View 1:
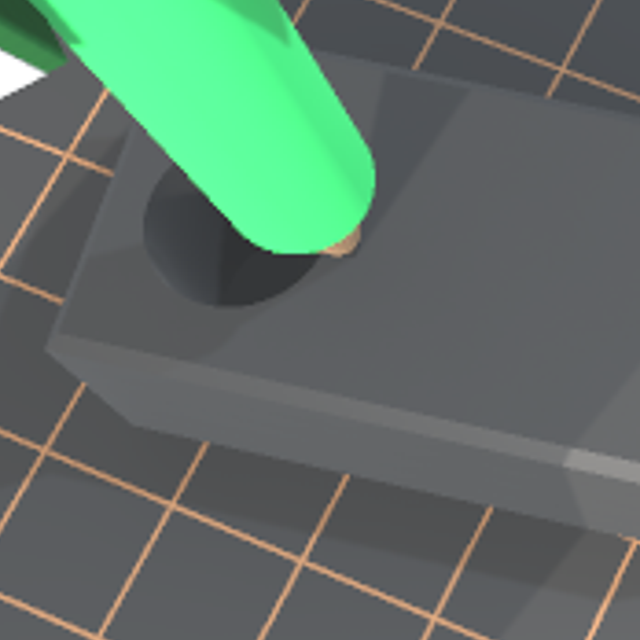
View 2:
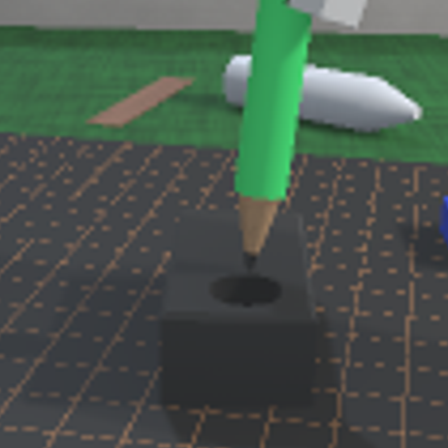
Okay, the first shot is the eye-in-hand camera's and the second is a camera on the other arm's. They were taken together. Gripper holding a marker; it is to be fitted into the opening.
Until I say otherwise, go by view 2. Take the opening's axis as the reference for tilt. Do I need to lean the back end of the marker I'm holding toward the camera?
Yes.
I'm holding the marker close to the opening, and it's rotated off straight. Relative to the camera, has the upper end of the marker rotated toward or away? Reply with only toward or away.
away
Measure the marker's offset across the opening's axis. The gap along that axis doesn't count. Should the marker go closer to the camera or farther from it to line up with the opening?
Closer
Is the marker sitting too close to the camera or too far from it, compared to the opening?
Too far
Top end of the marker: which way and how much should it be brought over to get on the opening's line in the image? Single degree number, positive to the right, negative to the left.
-6°
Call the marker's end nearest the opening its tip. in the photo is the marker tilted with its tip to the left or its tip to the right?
left
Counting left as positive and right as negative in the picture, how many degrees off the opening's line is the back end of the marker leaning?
-6°
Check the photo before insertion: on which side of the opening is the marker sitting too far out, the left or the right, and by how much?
The right, 0.8 mm
